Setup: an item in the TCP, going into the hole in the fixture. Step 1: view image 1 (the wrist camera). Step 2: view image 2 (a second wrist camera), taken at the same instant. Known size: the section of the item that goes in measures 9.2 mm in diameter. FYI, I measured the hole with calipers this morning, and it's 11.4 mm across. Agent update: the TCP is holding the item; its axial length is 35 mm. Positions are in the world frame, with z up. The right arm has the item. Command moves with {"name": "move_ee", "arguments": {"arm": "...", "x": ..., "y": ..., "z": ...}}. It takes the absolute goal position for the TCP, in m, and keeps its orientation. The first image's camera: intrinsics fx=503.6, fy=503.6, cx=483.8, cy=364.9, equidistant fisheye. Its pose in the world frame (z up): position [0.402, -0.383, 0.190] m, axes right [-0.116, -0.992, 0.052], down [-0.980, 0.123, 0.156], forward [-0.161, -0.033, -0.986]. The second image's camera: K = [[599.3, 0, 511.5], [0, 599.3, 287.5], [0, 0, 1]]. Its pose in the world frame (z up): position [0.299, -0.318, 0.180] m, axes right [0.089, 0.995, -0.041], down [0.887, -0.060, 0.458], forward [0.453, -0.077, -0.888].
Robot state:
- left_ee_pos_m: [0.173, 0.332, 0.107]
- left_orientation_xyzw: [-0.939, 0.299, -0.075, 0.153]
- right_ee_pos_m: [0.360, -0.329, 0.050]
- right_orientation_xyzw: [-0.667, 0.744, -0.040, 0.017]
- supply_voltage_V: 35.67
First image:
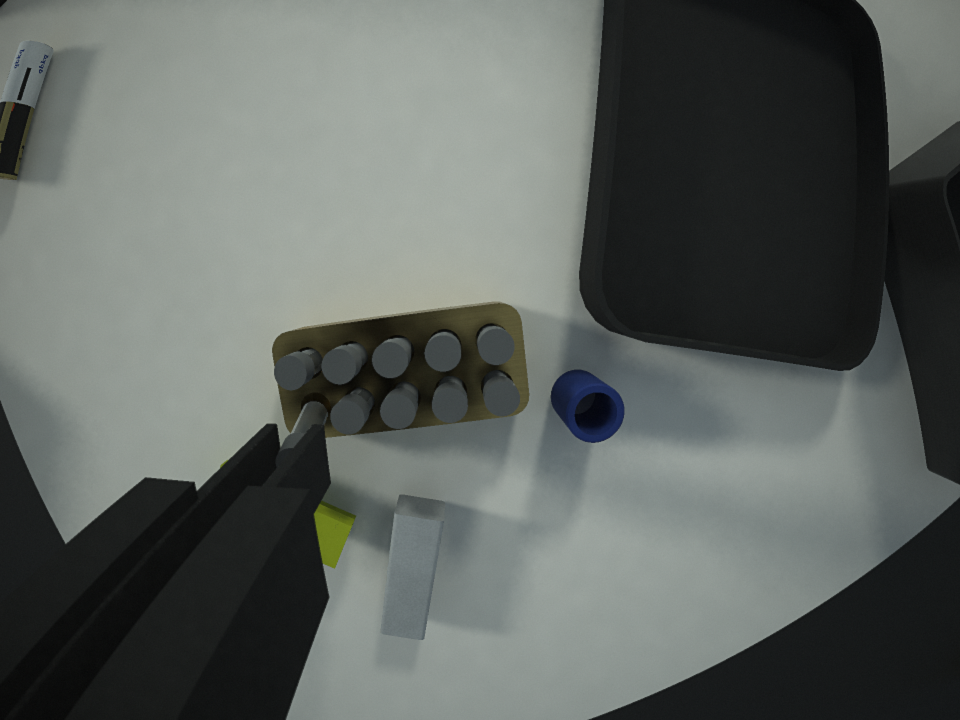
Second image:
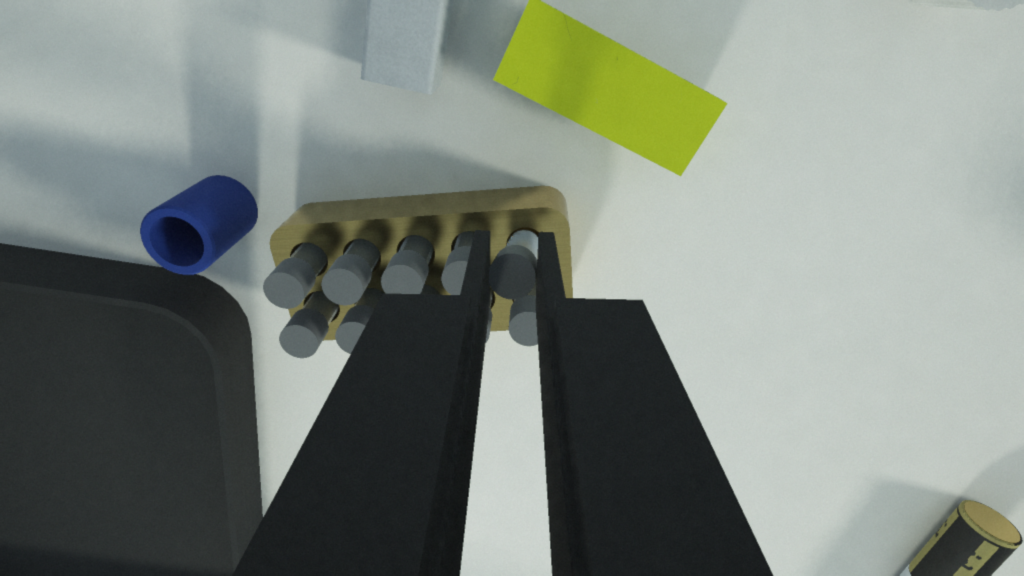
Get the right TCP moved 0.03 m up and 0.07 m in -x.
{"name": "move_ee", "arguments": {"arm": "right", "x": 0.290, "y": -0.329, "z": 0.080}}

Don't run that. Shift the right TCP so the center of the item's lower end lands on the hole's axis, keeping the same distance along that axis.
{"name": "move_ee", "arguments": {"arm": "right", "x": 0.361, "y": -0.329, "z": 0.050}}
